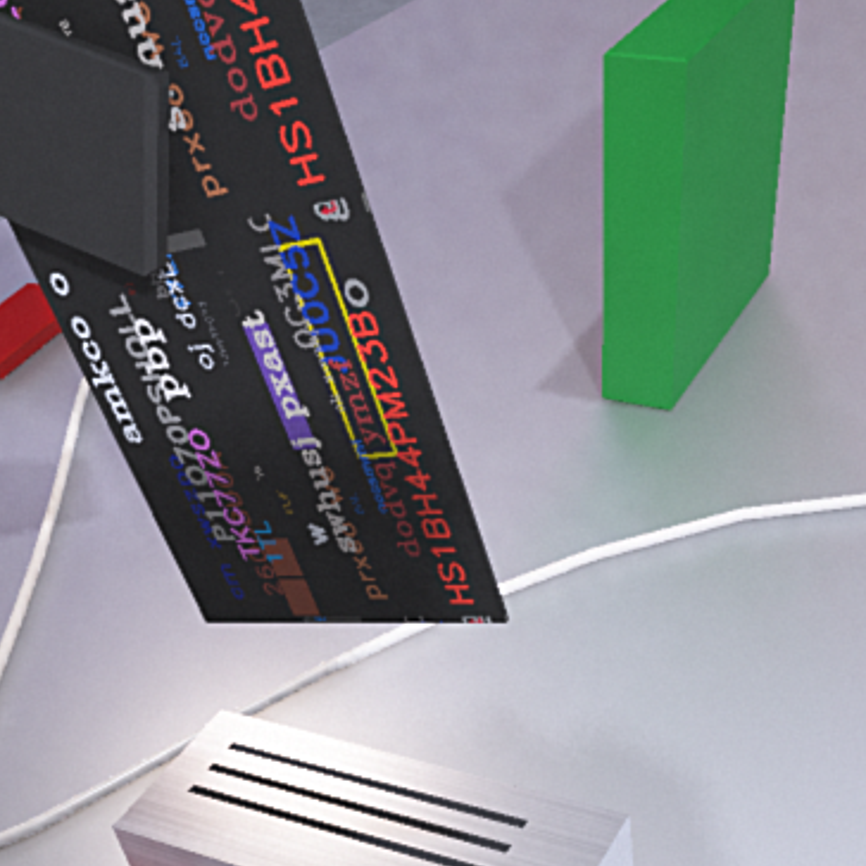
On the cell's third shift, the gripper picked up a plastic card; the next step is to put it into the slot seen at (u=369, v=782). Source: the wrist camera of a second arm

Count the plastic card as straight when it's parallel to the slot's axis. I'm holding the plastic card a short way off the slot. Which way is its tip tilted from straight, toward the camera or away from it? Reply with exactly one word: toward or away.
toward

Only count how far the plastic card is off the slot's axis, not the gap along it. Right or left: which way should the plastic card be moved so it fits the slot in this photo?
left

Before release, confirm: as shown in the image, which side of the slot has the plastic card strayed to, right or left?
Right

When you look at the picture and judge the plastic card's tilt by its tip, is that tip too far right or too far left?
The tip is too far right.

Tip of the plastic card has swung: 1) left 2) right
2
